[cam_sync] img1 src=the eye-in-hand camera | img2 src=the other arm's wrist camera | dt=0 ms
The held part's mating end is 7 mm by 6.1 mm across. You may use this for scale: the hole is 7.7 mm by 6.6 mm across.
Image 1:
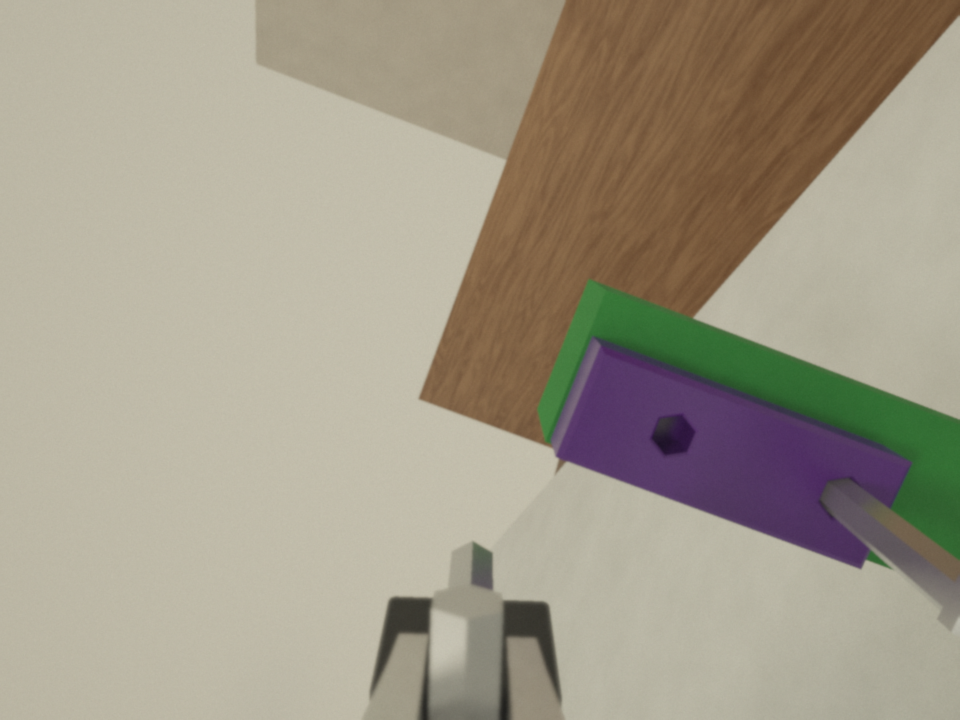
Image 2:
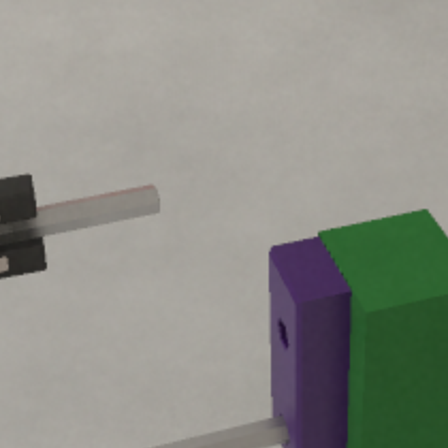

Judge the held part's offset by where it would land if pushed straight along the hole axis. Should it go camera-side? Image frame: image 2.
Yes.
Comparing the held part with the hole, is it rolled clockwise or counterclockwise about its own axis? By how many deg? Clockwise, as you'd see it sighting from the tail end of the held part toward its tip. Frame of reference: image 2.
18.6° counterclockwise
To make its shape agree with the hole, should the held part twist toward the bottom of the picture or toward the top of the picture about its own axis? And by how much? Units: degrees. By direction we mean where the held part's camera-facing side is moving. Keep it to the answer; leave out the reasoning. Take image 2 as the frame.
18.6° down
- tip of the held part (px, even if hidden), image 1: [471, 561]
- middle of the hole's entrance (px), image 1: [674, 435]
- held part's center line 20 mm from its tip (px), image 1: [469, 625]
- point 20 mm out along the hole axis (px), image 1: [702, 470]
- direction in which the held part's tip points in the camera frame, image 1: [0.01, -0.17, 0.99]
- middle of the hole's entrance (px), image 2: [282, 333]
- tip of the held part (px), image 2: [157, 198]
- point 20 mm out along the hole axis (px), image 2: [199, 353]
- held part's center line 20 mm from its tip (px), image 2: [72, 215]
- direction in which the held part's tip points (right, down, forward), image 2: [0.96, -0.19, 0.23]
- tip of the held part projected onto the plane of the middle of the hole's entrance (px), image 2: [248, 180]
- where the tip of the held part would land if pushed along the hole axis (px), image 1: [474, 511]
